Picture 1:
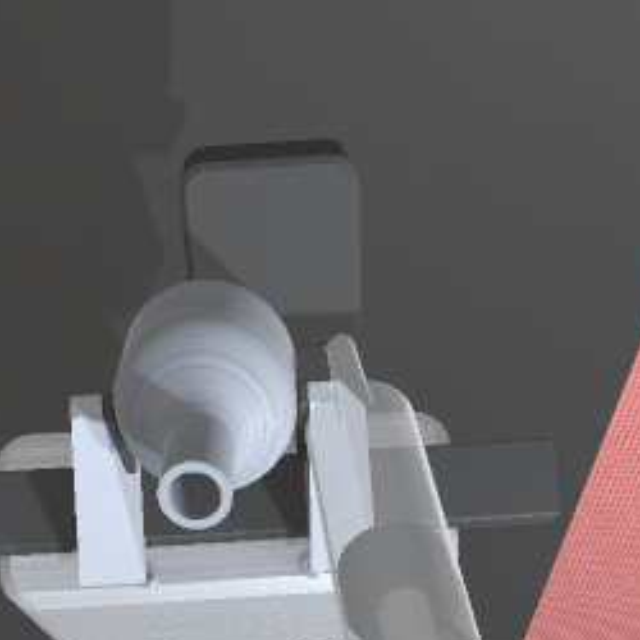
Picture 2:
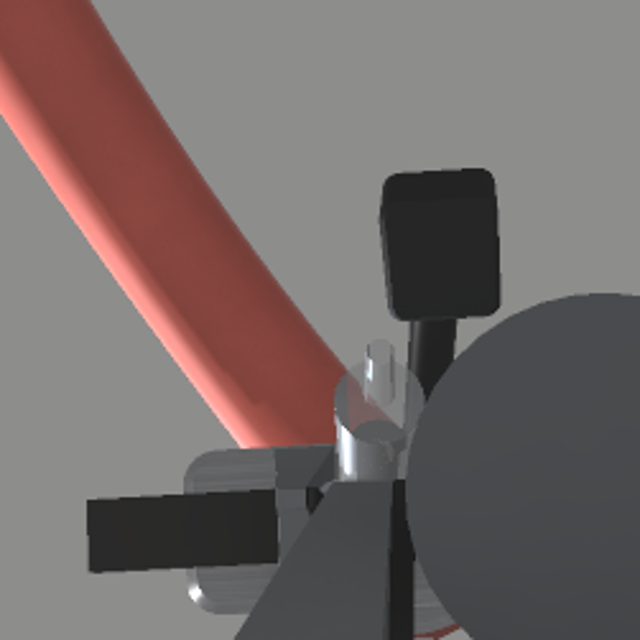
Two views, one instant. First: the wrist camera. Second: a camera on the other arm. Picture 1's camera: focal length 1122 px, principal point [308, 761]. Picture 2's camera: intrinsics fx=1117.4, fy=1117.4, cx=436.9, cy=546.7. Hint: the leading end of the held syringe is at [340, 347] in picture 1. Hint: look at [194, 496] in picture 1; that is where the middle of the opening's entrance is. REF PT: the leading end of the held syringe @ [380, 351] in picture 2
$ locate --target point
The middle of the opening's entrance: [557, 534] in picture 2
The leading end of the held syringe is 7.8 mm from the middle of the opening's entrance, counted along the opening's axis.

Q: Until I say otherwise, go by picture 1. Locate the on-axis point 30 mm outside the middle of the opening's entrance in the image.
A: [180, 617]

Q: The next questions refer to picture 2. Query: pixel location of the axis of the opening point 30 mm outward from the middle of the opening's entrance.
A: [541, 550]

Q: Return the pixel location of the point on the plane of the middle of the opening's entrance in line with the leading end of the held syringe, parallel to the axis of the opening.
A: [374, 335]

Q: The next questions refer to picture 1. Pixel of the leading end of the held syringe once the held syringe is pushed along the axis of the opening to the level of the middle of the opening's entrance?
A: [338, 323]

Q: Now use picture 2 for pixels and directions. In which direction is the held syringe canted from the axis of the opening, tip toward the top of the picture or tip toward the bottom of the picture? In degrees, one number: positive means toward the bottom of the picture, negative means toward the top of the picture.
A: -10

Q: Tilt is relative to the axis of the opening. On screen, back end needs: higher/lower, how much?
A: Higher, 10°

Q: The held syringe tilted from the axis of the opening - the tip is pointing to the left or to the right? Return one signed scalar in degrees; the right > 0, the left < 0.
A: +5

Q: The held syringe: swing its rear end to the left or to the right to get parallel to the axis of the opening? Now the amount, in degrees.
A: 5 deg right

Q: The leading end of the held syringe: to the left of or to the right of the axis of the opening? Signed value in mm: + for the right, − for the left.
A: -20.8

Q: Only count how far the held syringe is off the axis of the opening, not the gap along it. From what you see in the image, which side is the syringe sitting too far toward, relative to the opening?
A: The left

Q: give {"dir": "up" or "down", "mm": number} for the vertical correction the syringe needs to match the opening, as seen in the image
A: {"dir": "down", "mm": 23.0}

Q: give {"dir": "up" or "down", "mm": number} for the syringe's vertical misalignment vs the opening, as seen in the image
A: {"dir": "up", "mm": 23.0}

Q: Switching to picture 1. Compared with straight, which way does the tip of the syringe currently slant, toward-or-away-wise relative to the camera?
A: Toward the camera
